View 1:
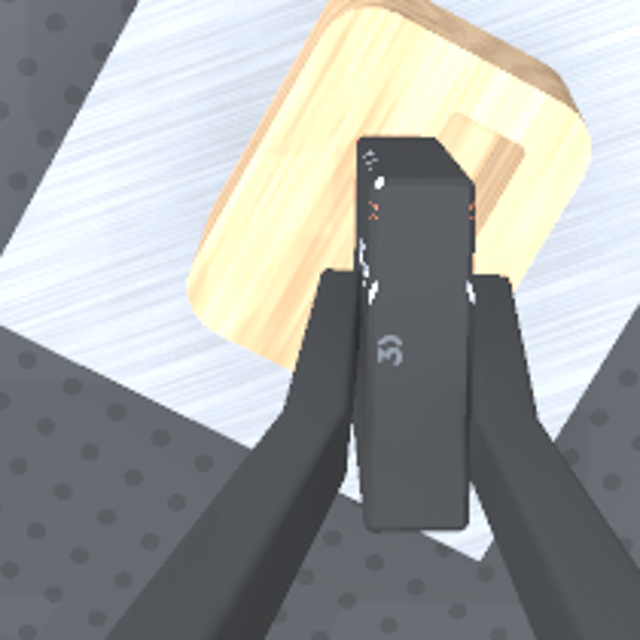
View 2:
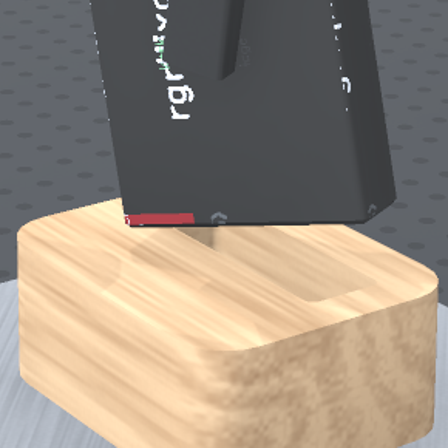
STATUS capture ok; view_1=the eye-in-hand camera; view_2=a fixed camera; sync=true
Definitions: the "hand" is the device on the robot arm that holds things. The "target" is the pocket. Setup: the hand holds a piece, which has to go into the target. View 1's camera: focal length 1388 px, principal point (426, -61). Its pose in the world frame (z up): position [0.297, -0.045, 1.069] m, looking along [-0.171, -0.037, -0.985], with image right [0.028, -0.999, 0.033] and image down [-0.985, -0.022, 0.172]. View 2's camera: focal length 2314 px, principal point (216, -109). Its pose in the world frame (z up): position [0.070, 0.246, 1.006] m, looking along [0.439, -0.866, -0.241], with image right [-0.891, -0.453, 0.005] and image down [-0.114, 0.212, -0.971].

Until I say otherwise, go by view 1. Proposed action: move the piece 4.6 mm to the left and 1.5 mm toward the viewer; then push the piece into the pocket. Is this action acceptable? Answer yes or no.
No. That move goes the wrong way. Tilt the piece's rear end 4 deg to the left and 11 deg away from the viewer, pivoting on its leading end. Turn it 27 deg clockwise, as seen from its rear end. Move the piece 4.6 mm to the right and 1.5 mm toward the viewer. Then slide it straight in.
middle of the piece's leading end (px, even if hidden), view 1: (395, 273)
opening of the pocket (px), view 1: (424, 244)
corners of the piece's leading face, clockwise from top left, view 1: (361, 140), (433, 141), (428, 407), (356, 407)
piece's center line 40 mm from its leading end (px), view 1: (416, 344)
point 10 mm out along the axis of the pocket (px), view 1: (426, 270)
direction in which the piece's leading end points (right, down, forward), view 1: [-0.09, 0.03, 1.00]
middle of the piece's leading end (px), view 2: (260, 215)
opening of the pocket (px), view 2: (261, 247)
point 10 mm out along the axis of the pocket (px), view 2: (262, 186)
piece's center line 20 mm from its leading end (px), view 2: (240, 86)
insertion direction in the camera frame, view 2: [-0.01, 0.97, 0.24]
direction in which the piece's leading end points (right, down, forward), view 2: [0.15, 0.98, 0.10]
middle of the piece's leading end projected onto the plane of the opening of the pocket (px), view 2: (259, 260)
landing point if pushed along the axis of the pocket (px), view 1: (394, 254)
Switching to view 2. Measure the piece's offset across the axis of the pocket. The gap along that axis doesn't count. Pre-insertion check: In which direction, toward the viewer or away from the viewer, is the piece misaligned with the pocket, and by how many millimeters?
Toward the viewer, 4.8 mm
